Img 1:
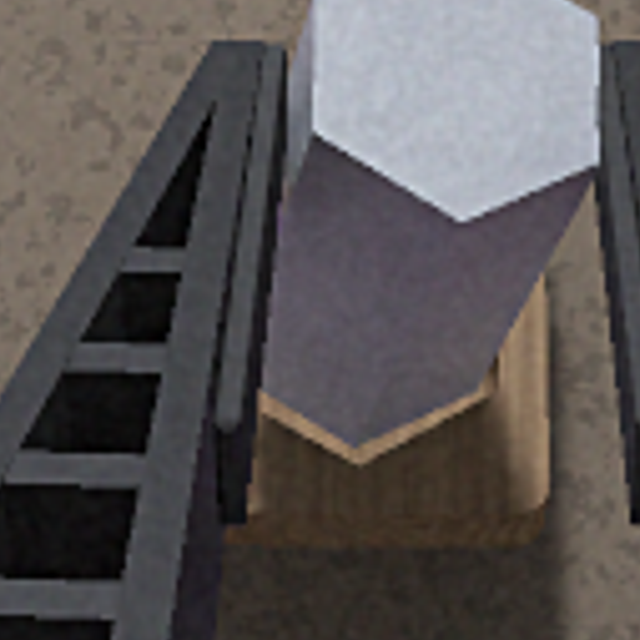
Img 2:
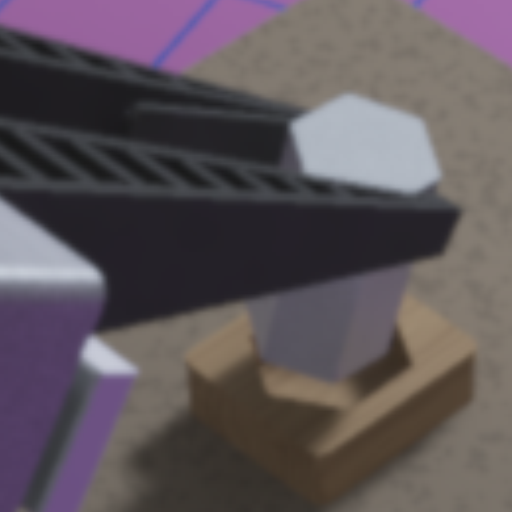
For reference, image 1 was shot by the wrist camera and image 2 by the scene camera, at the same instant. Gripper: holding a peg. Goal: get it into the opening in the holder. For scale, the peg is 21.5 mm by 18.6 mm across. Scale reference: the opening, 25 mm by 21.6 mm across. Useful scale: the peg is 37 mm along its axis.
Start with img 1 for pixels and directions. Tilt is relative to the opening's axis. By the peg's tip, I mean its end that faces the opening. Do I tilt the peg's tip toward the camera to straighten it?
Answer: No.
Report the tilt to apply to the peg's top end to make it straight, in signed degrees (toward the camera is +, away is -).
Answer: +4°
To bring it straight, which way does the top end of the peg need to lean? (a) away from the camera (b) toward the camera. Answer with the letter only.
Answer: b
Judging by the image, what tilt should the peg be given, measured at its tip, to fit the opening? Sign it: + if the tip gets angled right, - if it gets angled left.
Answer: 13°
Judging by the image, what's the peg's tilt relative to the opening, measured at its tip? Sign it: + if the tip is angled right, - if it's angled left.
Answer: -13°
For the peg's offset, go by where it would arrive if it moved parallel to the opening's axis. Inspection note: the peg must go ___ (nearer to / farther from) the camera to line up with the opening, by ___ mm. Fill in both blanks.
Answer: Farther from, 3 mm
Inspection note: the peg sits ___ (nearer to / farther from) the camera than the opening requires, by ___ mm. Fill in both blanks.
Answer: Nearer to, 3 mm
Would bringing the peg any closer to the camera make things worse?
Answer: Yes
